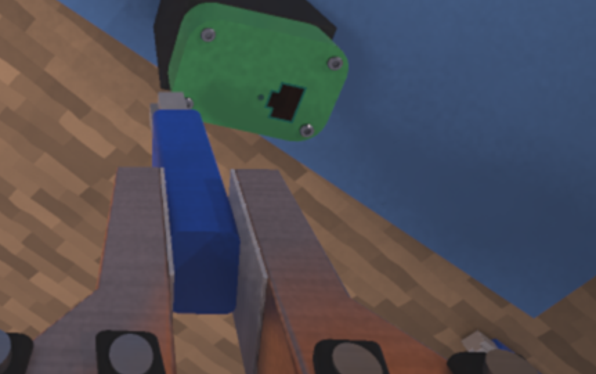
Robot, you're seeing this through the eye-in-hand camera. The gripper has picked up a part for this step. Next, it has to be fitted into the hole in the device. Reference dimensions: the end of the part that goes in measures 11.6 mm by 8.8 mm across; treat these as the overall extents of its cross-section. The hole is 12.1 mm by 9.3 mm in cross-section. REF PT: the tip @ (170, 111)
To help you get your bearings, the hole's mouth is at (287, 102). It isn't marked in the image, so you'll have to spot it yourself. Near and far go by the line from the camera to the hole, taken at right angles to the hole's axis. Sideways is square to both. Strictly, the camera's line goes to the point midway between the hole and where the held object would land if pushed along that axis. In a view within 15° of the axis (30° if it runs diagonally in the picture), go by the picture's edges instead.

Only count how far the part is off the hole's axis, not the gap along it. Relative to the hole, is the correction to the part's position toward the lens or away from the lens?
Away from the lens
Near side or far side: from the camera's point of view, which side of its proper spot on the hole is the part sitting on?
Near side
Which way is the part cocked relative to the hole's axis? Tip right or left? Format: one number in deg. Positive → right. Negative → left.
-2
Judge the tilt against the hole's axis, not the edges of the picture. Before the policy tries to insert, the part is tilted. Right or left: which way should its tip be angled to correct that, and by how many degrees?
Right, 2 degrees
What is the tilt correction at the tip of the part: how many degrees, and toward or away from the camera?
3° toward the camera
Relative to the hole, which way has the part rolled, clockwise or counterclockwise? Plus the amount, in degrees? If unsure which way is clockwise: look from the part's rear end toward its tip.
13° counterclockwise
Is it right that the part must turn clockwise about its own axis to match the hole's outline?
Yes
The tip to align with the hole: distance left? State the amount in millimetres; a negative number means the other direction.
-32
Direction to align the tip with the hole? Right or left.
Right
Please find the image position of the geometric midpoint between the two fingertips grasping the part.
(194, 219)
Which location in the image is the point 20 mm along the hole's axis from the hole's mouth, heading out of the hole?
(308, 138)
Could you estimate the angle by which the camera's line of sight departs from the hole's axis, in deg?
34
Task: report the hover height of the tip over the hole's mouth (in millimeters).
23
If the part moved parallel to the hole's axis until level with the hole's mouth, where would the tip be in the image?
(164, 73)
